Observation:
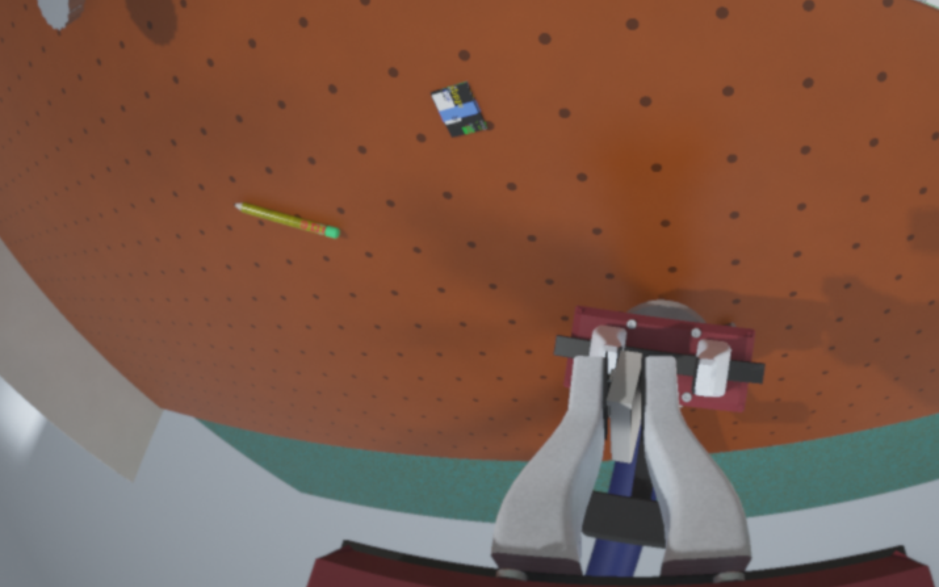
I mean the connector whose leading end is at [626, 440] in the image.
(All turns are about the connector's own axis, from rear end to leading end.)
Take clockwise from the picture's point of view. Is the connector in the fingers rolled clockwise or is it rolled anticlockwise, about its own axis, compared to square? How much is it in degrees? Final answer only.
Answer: Clockwise, 10.8 degrees
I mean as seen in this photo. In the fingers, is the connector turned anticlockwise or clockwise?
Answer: Clockwise
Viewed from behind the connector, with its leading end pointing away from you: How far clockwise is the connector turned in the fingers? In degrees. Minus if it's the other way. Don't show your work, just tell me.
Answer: 10.8
